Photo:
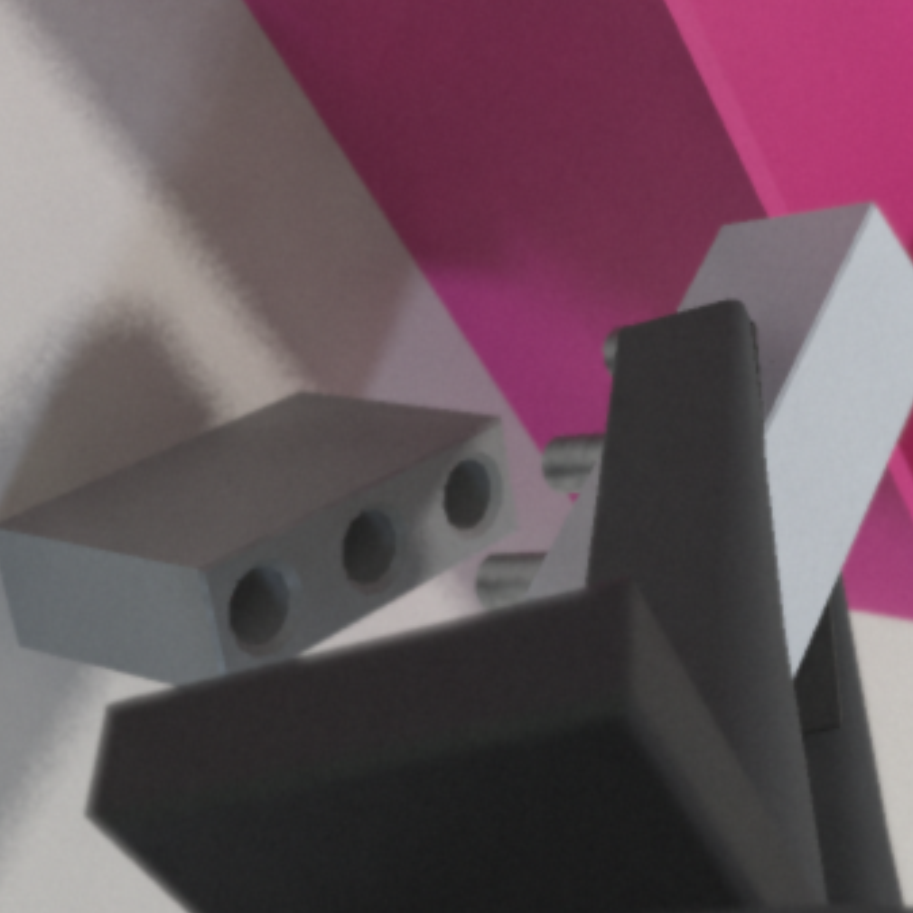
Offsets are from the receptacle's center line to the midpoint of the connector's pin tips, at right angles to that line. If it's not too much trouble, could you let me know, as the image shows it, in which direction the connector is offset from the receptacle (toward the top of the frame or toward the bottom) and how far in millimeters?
Toward the top of the frame, 9.0 mm
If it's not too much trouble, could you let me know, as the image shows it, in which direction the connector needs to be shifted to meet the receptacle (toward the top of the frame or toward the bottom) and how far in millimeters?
Toward the bottom of the frame, 9.0 mm
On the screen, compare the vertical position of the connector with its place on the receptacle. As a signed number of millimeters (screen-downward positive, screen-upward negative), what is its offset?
-9.0 mm
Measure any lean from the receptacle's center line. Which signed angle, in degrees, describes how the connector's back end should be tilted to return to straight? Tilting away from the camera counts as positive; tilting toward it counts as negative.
+6°
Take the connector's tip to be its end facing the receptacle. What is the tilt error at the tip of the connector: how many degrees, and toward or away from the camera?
6° away from the camera
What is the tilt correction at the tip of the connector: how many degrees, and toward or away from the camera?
6° toward the camera
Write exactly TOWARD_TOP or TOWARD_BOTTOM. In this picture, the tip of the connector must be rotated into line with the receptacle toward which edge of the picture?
TOWARD_TOP
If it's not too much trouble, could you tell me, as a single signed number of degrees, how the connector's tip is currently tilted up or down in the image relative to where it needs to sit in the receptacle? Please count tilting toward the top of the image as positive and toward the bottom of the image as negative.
-9°
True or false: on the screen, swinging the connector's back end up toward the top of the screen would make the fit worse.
True
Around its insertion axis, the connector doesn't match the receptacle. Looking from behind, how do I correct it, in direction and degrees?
Clockwise by 30°
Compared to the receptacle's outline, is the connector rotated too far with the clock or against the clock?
against
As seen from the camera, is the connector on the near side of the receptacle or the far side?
far
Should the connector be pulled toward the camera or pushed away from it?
pulled
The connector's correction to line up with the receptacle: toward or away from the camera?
Toward
